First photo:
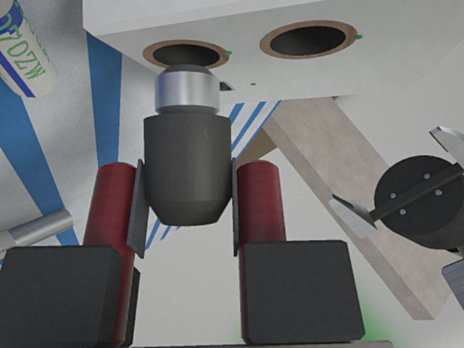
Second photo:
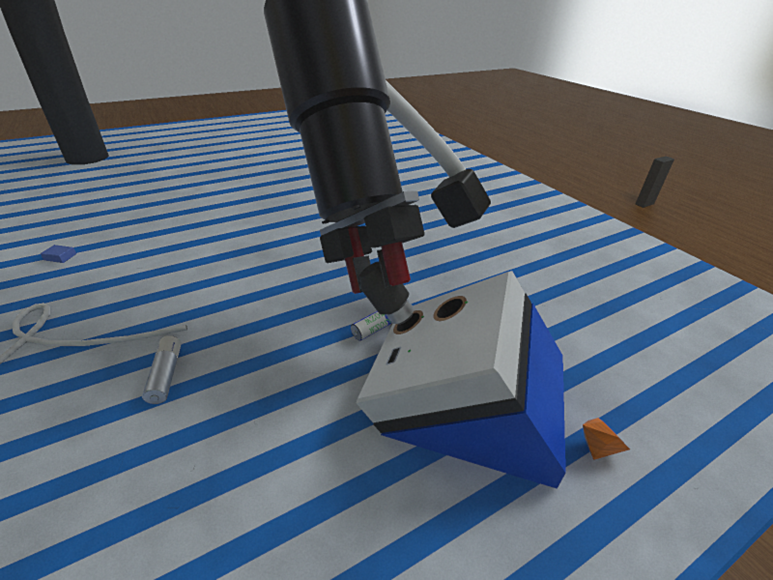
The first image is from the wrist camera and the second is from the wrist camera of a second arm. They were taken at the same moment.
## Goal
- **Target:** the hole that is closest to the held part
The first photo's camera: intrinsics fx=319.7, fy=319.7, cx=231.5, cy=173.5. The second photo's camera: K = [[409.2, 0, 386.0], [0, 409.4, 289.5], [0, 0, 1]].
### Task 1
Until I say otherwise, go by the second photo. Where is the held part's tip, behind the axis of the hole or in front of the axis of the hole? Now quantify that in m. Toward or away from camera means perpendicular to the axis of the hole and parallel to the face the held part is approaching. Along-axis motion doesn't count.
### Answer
In front, 0.0001 m

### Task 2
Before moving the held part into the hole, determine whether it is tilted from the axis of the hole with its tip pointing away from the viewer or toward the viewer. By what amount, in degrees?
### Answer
0°

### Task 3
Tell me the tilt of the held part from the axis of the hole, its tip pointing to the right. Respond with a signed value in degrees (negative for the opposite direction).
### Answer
0
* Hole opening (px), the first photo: [186, 57]
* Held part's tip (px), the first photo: [187, 71]
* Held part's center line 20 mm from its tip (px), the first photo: [188, 141]
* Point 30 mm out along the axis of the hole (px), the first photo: [188, 162]
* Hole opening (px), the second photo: [408, 322]
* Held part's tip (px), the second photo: [404, 317]
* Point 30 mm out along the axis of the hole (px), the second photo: [384, 289]
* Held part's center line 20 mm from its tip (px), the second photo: [388, 295]
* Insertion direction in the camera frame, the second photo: [0.55, 0.76, 0.35]
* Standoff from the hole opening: 0.0042 m
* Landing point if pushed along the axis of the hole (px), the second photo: [408, 322]
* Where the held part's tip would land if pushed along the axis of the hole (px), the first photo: [186, 57]
